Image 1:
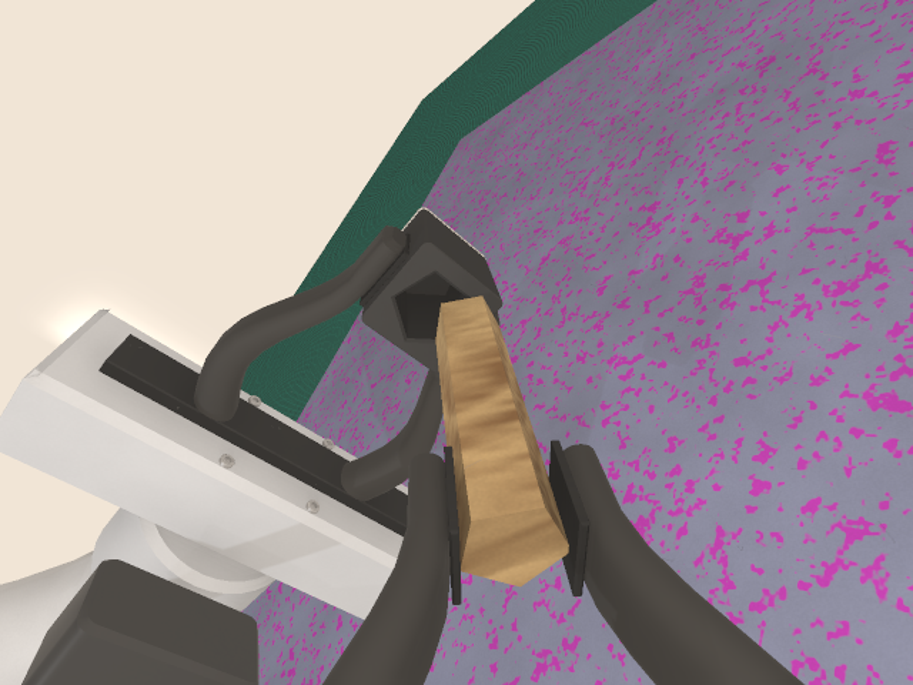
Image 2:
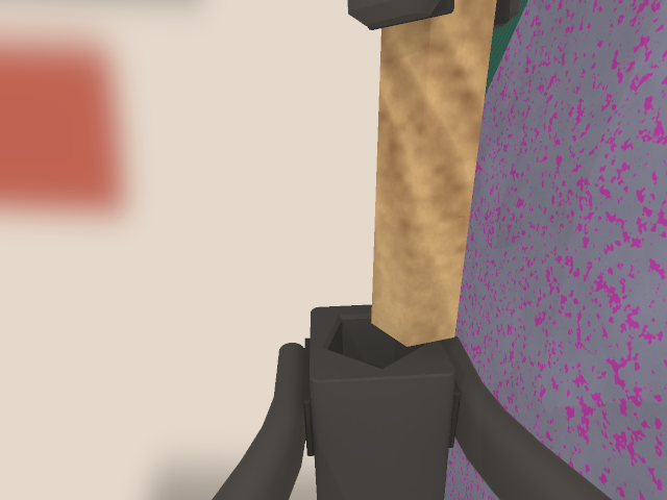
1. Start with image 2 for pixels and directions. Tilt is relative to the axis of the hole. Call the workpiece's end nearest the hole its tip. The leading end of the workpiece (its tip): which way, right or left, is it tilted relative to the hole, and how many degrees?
Left, 2°

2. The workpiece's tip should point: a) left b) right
b

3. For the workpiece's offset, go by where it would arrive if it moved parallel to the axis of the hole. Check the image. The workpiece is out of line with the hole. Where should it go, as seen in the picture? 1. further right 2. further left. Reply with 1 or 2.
2

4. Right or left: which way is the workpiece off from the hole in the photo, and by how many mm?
Right, 9.3 mm

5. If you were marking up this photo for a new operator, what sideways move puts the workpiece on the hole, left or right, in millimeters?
Left, 9.3 mm

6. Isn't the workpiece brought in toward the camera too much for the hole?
No

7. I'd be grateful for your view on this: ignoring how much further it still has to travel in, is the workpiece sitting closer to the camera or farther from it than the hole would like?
farther

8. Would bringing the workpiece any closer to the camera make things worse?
No

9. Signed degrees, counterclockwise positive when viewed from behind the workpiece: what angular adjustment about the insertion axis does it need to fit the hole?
+21
